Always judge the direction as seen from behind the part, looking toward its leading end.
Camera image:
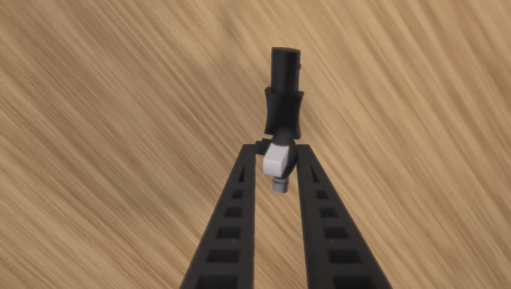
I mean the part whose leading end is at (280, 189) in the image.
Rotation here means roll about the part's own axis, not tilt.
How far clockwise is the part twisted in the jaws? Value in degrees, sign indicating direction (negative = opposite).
18
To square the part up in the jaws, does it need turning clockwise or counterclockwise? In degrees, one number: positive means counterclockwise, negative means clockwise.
18
